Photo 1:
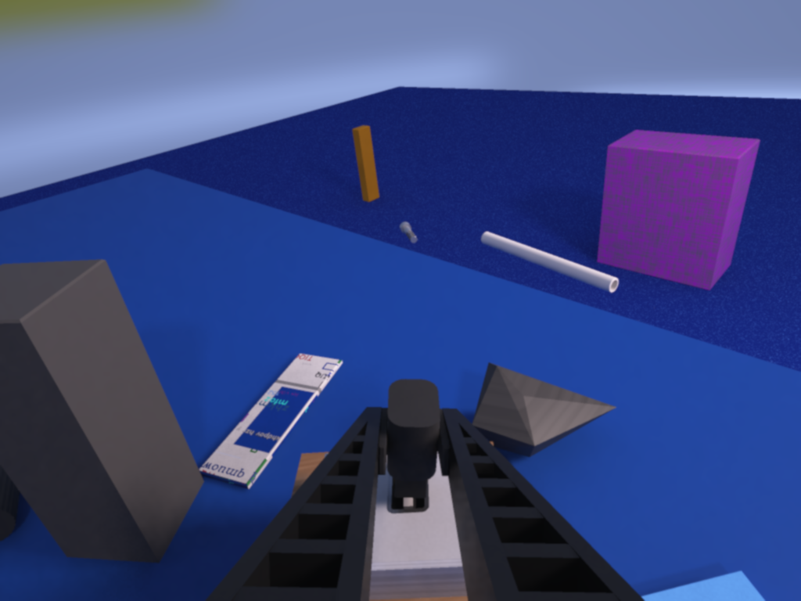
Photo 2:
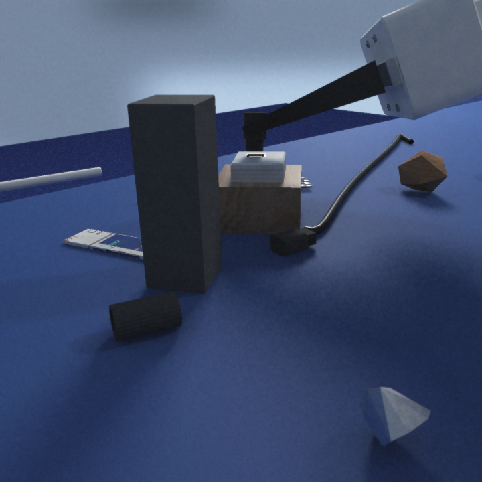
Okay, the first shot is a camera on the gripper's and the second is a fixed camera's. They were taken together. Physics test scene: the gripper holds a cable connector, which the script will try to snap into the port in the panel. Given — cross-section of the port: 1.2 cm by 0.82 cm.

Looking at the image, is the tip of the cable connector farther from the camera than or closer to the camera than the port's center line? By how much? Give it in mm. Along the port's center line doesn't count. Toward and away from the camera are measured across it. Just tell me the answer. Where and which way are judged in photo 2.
farther, 0.9 mm
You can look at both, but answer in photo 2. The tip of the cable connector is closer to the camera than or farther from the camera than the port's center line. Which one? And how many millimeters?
farther, 0.9 mm
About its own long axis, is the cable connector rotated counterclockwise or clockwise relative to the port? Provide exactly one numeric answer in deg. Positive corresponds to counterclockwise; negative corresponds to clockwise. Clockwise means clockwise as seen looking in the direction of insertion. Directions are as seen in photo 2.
1
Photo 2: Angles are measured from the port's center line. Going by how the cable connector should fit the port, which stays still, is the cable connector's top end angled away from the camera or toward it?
The top end is angled 7 degrees away from the camera.
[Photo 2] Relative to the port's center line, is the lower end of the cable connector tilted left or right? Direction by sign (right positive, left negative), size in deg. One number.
-2
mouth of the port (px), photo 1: [408, 488]
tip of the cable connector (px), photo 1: [410, 478]
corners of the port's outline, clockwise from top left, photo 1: [392, 470], [423, 468], [424, 508], [391, 509]
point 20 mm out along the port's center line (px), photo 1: [399, 430]
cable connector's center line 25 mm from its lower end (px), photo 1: [413, 404]
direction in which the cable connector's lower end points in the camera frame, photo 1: [-0.02, 0.85, 0.52]
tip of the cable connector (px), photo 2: [254, 151]
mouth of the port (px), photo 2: [255, 155]
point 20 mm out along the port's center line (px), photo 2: [255, 126]
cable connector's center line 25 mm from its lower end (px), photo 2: [255, 113]
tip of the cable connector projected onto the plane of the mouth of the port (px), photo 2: [254, 155]
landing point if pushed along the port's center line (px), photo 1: [411, 486]
